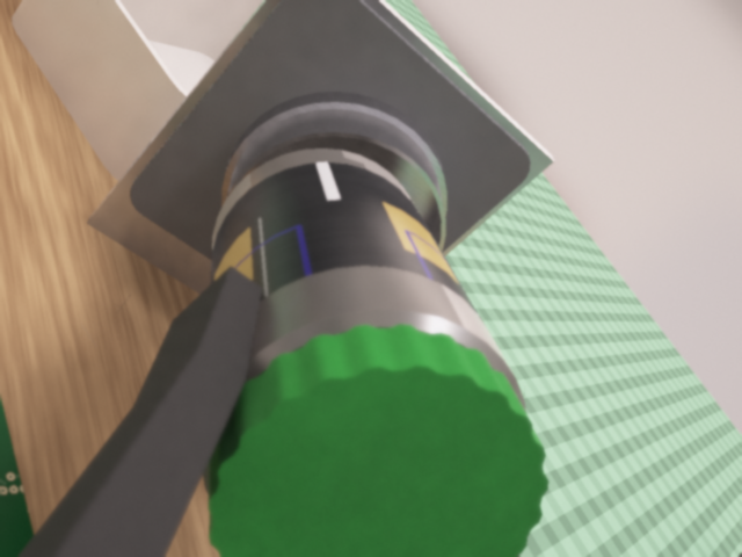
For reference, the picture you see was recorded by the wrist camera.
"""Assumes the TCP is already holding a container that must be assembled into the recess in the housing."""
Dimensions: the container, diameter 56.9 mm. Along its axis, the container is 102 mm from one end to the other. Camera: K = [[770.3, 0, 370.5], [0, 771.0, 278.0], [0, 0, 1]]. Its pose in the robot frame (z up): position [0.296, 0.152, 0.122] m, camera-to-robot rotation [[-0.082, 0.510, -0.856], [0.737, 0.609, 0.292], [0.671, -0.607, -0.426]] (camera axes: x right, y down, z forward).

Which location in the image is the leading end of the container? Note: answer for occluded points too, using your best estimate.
(318, 247)

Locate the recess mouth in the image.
(334, 234)

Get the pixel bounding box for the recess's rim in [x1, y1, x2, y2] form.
[226, 136, 440, 317]

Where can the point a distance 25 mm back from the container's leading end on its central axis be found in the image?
(328, 288)

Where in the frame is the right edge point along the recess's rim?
(440, 238)

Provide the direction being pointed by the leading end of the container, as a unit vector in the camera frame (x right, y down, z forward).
[-0.16, -0.44, 0.88]

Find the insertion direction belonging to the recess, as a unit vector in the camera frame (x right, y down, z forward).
[-0.03, -0.59, 0.80]

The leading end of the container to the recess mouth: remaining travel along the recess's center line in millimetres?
14.9 mm

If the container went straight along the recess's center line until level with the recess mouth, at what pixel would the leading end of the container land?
(319, 218)

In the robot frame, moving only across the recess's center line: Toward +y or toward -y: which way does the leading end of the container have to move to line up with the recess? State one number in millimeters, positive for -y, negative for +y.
-6.8

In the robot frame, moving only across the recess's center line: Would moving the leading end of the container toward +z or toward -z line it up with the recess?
-z

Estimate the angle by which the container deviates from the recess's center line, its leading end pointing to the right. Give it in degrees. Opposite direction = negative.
-7

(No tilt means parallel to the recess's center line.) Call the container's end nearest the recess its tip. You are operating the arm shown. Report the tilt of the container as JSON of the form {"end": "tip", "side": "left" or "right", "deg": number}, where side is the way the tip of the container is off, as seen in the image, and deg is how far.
{"end": "tip", "side": "left", "deg": 7}

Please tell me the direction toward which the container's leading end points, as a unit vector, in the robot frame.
[-0.97, -0.13, -0.21]

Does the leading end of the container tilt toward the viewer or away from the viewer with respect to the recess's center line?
Away

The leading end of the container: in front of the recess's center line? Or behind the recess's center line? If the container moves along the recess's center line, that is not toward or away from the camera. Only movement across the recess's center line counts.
In front

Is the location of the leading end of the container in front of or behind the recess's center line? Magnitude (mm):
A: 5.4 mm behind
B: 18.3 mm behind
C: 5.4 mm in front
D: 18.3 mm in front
C

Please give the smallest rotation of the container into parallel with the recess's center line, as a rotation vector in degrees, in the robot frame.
[-2, 12, 1]
